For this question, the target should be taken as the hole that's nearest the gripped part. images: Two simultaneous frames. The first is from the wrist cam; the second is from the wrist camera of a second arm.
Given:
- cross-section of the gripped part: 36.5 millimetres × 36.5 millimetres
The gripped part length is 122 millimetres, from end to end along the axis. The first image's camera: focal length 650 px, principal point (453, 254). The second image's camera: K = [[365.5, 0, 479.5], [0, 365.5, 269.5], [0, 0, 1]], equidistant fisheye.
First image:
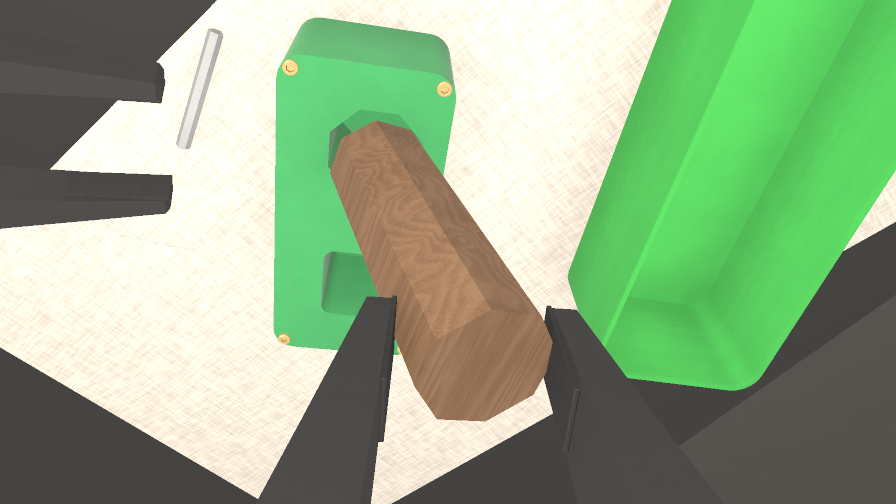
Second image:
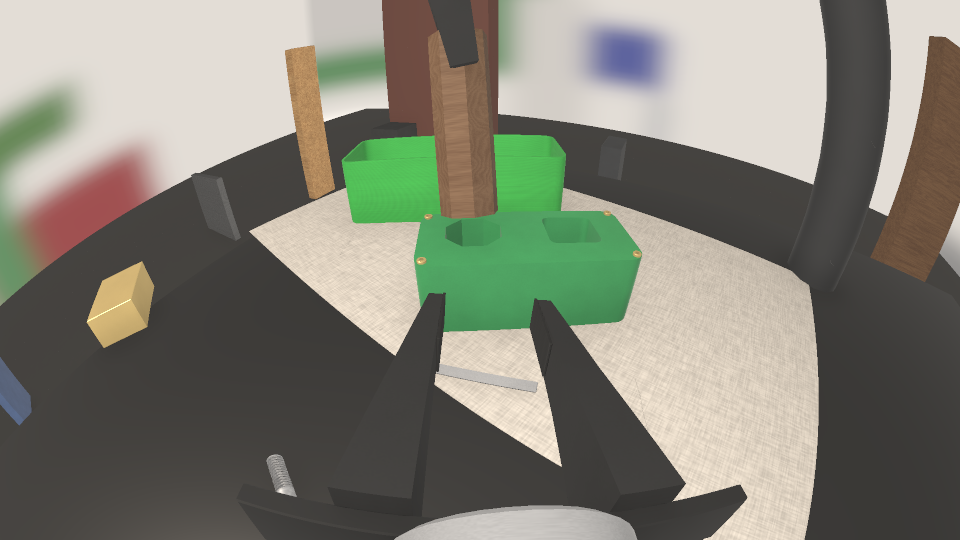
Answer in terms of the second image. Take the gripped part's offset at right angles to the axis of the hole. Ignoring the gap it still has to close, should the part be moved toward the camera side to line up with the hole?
Yes

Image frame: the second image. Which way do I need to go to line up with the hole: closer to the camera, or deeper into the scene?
Closer to the camera.

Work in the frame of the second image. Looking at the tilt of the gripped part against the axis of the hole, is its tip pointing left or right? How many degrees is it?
3 deg right

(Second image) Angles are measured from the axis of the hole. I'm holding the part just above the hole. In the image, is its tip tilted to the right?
Yes

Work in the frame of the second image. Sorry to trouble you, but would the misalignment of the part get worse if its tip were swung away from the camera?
No

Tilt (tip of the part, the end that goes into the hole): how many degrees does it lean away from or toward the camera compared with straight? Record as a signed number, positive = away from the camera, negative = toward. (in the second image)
-16°

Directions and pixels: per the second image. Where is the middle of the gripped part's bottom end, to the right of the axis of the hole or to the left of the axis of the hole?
left

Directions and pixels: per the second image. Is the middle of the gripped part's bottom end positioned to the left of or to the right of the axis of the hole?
left
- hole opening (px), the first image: (375, 155)
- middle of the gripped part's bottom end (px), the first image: (378, 166)
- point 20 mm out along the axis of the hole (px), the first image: (372, 177)
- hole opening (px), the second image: (473, 231)
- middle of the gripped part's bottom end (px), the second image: (469, 212)
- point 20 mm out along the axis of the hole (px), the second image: (472, 205)
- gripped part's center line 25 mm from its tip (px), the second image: (467, 176)
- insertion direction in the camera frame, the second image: [0.01, 0.82, 0.57]
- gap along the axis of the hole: 13.9 mm
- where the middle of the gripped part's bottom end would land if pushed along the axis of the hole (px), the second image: (470, 230)
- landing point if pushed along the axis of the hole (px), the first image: (380, 151)
